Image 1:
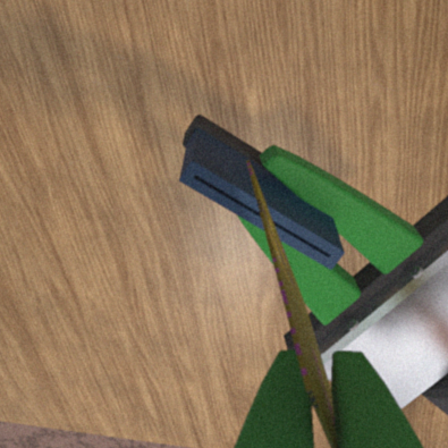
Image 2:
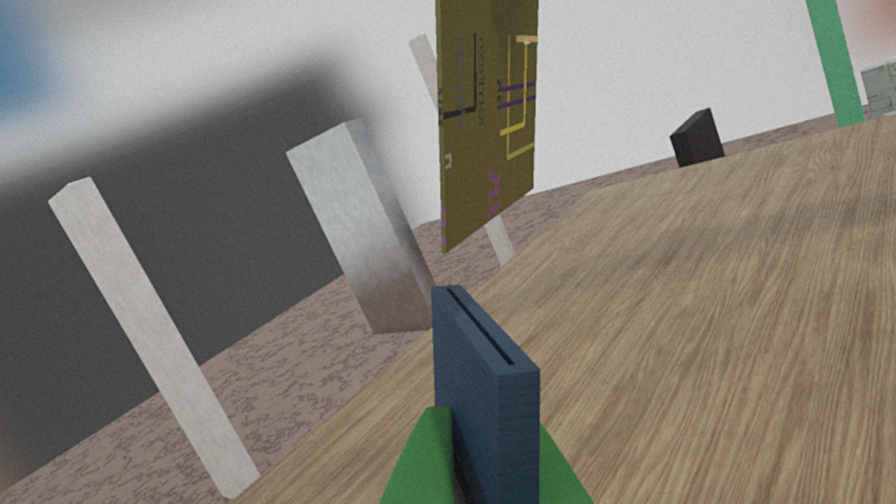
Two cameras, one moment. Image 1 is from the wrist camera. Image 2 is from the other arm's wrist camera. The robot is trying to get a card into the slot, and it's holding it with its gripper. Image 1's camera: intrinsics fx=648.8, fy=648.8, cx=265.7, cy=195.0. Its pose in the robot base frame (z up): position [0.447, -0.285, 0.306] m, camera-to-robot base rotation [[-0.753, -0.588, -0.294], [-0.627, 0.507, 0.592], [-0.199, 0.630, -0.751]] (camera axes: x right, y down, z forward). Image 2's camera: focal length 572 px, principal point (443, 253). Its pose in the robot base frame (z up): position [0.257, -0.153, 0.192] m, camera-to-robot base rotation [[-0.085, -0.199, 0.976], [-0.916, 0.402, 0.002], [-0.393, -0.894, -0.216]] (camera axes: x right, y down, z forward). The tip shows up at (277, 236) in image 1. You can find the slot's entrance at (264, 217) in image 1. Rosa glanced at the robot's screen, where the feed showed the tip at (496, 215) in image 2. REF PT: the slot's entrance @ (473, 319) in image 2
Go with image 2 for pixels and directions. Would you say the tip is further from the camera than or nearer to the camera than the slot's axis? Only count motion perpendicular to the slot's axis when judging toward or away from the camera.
Further
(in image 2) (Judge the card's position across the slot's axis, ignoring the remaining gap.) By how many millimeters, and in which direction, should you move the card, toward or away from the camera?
1.9 mm toward the camera
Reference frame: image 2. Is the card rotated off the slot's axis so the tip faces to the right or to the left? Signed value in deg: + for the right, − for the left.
-1
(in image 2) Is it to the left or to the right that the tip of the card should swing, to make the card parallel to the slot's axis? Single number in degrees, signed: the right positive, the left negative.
+1
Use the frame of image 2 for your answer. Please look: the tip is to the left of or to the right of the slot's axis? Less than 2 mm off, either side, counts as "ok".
Right
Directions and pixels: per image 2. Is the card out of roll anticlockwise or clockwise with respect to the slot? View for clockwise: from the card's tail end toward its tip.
Clockwise
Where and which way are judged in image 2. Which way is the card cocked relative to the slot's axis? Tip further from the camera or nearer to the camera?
Further
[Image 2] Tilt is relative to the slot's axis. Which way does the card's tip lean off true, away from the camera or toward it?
Away
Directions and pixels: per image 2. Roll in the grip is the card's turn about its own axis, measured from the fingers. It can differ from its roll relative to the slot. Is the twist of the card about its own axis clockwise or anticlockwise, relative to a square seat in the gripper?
Anticlockwise
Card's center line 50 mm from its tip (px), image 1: (310, 352)
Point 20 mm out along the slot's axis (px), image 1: (267, 246)
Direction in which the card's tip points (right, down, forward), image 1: [-0.14, -0.48, 0.87]
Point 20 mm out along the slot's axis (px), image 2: (472, 231)
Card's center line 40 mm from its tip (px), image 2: (497, 18)
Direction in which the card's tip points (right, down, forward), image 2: [0.02, 0.94, 0.33]
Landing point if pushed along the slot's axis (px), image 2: (496, 316)
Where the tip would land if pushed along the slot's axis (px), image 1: (272, 204)
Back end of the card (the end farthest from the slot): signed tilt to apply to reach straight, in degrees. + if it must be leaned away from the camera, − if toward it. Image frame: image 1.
-6°
